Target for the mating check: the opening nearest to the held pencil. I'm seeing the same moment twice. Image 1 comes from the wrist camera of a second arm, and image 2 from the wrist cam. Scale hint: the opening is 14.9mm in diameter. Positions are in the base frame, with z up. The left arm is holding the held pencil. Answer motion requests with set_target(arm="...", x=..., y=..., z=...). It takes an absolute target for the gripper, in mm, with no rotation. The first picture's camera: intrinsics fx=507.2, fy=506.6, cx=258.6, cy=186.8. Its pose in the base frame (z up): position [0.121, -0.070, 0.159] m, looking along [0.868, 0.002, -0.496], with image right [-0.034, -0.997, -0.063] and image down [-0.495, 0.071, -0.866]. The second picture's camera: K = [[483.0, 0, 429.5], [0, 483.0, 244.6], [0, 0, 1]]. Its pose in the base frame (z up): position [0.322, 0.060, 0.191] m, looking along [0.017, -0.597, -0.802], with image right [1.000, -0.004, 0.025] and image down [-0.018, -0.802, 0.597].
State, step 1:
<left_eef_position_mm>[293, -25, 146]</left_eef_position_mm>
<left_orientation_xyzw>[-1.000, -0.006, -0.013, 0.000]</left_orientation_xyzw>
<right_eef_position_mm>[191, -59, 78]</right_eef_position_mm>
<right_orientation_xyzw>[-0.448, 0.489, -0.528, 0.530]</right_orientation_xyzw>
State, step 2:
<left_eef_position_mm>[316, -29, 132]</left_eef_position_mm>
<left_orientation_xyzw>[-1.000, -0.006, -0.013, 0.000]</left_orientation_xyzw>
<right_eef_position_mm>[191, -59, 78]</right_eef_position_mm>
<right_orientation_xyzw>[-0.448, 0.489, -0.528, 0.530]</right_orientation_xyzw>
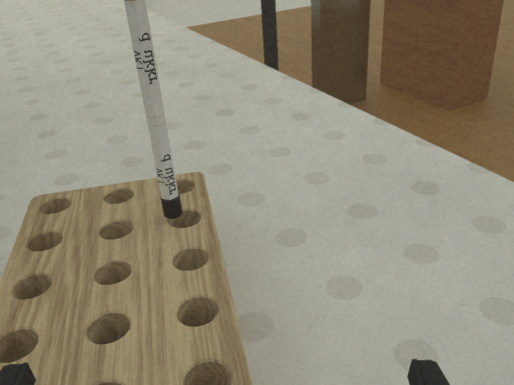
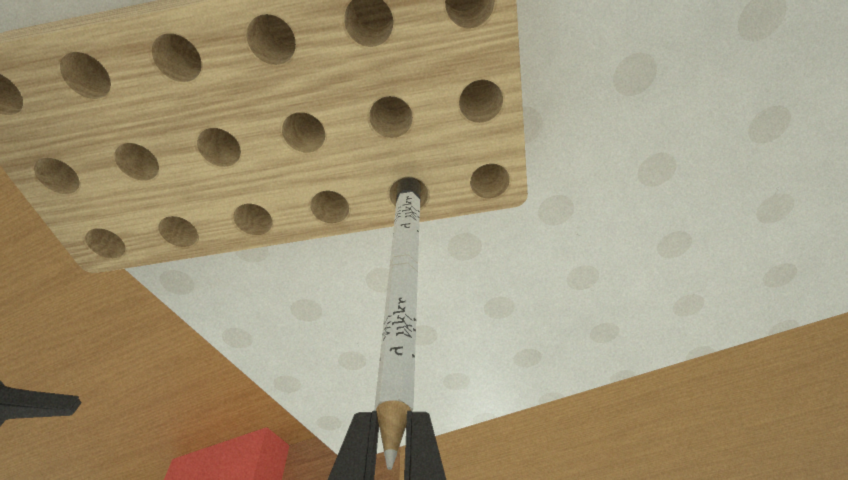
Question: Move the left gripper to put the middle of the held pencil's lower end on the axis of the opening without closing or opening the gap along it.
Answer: set_target(arm="left", x=316, y=-34, z=132)
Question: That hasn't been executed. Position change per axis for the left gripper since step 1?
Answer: [23, -4, -14]
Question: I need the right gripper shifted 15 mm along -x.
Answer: set_target(arm="right", x=176, y=-59, z=78)
